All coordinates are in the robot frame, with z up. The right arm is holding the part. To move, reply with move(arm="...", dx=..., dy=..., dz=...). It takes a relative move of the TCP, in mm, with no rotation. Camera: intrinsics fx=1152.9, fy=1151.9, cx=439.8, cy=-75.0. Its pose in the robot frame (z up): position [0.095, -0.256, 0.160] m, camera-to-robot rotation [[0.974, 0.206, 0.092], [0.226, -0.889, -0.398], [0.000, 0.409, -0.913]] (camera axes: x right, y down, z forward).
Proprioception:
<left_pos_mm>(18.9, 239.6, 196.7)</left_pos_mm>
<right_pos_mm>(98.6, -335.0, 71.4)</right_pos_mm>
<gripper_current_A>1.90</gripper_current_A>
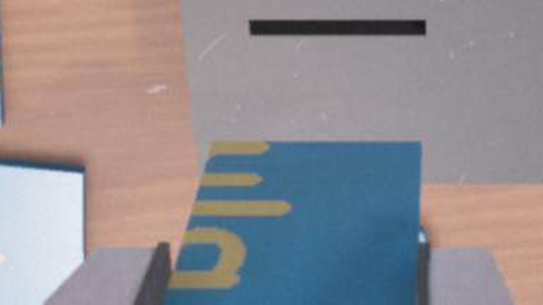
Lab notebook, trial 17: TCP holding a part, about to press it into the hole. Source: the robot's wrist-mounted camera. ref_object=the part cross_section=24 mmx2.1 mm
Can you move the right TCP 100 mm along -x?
move(arm="right", dx=-100.0, dy=0.0, dz=0.0)
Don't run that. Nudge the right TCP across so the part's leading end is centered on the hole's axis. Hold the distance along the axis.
move(arm="right", dx=0.0, dy=0.0, dz=0.0)
